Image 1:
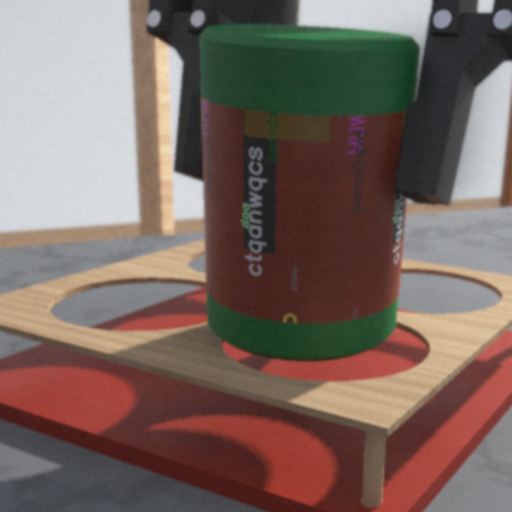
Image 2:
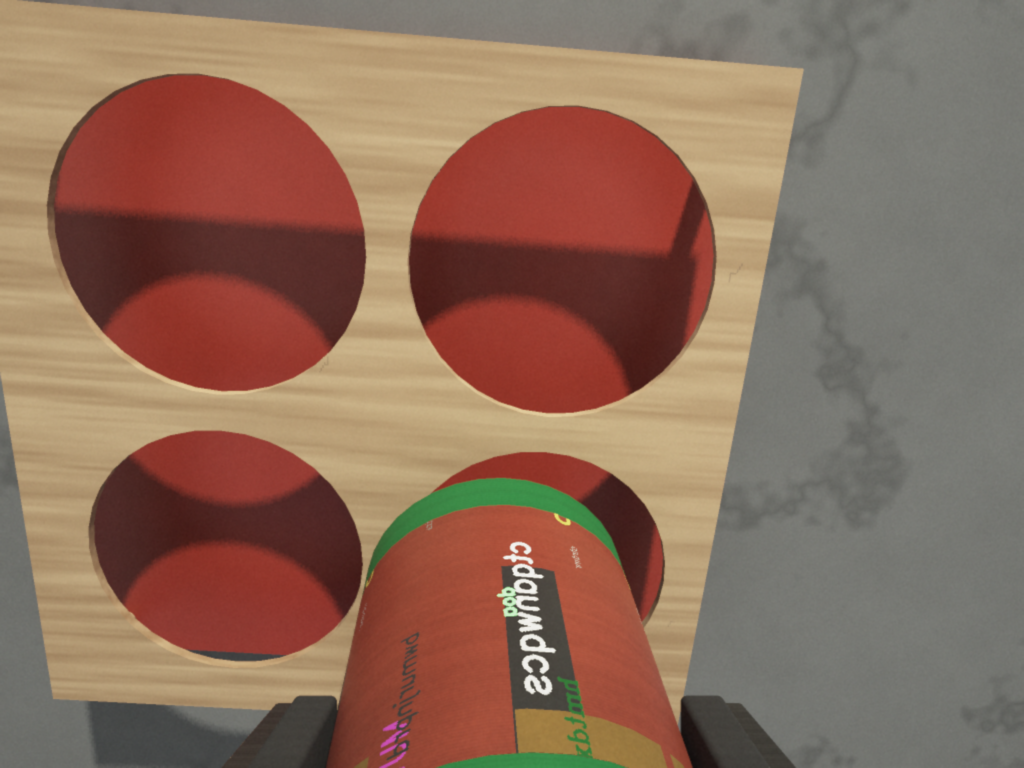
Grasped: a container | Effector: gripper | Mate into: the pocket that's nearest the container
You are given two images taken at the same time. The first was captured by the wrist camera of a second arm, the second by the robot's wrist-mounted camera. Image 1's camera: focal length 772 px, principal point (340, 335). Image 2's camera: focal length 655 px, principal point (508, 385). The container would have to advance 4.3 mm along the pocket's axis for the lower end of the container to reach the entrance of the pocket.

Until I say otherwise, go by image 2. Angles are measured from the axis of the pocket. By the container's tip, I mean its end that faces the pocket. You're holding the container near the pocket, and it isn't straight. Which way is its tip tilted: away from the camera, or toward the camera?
toward
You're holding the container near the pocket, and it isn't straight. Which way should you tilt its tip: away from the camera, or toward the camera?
away
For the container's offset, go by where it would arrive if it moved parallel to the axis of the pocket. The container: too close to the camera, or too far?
Too close
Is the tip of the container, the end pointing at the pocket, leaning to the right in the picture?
No
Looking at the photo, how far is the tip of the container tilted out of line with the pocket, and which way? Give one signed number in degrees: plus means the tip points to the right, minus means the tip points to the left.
-3°
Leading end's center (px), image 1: (302, 322)
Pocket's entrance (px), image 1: (326, 341)
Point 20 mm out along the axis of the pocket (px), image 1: (328, 276)
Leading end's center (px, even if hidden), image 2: (494, 582)
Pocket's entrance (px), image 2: (531, 574)
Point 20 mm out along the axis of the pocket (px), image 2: (536, 630)
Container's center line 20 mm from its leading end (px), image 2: (498, 648)
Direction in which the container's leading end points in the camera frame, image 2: [-0.06, -0.38, 0.92]
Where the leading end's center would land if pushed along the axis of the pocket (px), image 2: (494, 571)
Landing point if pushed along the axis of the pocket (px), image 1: (301, 335)
